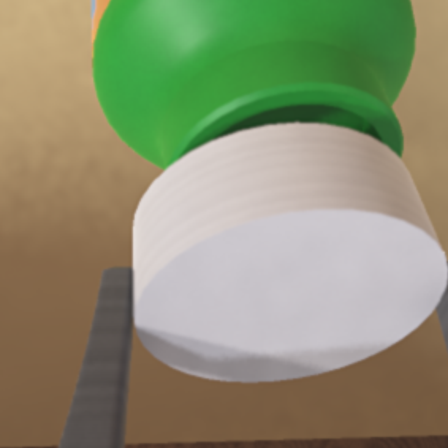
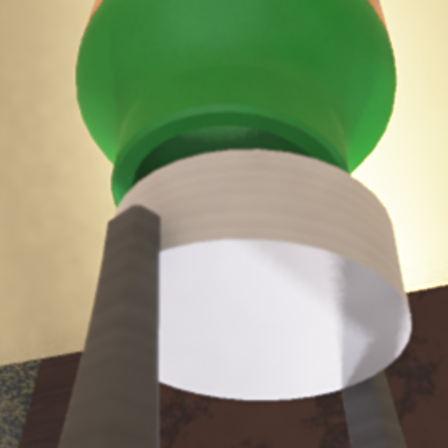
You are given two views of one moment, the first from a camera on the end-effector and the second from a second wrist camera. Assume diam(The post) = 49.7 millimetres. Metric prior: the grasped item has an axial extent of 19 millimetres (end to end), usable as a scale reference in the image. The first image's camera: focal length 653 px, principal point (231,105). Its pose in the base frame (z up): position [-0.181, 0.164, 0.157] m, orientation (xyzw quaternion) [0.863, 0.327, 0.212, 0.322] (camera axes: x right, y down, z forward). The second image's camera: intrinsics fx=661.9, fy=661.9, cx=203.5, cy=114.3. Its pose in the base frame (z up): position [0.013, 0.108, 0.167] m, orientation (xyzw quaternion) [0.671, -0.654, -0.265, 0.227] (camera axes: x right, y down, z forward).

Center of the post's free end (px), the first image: (287,175)
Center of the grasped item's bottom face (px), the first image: (274,223)
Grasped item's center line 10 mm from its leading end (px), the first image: (284,267)
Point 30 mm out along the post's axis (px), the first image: (324,309)
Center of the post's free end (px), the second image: (229,199)
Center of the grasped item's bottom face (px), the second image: (251,244)
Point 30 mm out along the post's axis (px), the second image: (224,330)
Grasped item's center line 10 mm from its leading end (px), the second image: (250,289)
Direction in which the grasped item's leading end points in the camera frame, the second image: [0.06, -0.69, 0.72]
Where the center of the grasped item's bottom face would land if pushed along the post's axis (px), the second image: (251,206)
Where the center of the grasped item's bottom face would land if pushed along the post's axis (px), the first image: (265,184)
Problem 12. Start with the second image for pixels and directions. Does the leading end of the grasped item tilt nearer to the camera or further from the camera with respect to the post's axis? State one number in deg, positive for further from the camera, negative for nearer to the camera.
-3
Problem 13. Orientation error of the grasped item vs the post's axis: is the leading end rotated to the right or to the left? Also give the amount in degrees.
0°
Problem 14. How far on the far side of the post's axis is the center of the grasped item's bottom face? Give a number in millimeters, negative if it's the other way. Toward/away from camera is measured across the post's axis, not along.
2.0
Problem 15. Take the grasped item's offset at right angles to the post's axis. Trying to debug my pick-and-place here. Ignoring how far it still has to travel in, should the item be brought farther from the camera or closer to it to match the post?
Closer
